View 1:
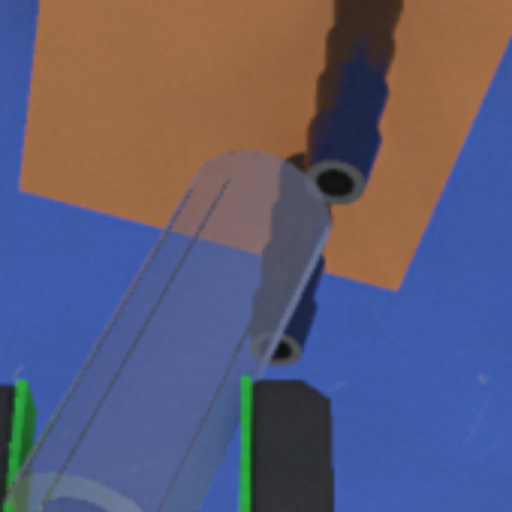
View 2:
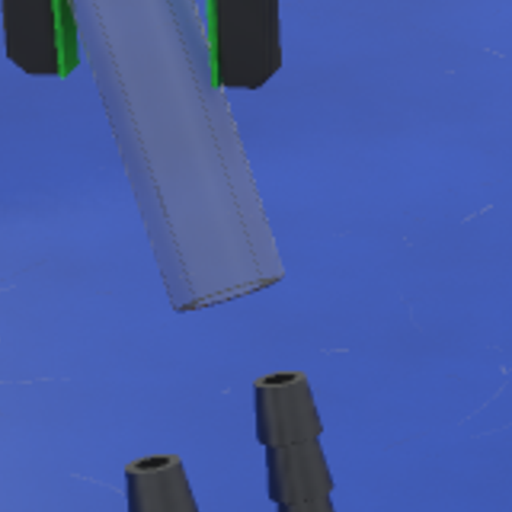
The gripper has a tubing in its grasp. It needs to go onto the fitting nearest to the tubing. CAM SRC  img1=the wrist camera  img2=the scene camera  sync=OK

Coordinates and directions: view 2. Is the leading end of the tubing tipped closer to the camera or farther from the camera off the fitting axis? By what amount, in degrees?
Closer, 8.9°
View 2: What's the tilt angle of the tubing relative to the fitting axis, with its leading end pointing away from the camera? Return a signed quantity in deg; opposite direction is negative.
-8.9
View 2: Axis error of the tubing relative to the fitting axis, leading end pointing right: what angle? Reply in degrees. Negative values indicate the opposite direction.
7.3
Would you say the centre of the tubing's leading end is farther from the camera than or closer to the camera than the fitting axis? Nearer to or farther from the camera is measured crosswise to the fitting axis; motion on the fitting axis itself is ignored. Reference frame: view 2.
Farther
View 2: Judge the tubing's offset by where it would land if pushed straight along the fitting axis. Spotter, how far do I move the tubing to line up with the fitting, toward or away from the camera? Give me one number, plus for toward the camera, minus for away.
+7 mm
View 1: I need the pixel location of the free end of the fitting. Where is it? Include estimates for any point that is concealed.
(335, 183)
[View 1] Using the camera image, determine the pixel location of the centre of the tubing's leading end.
(262, 207)
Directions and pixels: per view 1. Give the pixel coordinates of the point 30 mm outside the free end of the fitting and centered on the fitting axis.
(291, 418)
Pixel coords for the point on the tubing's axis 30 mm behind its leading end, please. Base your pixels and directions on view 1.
(142, 430)
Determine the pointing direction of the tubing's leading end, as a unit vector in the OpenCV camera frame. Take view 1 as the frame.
[0.30, -0.70, 0.65]
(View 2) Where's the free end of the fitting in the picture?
(279, 379)
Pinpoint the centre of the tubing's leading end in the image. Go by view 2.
(229, 294)
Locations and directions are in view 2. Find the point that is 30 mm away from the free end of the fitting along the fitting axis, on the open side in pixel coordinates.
(231, 131)
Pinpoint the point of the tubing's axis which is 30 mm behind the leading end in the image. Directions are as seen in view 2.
(147, 48)
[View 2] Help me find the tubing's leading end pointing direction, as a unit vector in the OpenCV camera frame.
[0.28, 0.92, 0.26]
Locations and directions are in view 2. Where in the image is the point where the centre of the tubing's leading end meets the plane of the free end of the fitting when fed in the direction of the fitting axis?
(244, 369)
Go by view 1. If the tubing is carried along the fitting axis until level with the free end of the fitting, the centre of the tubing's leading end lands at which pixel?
(277, 140)
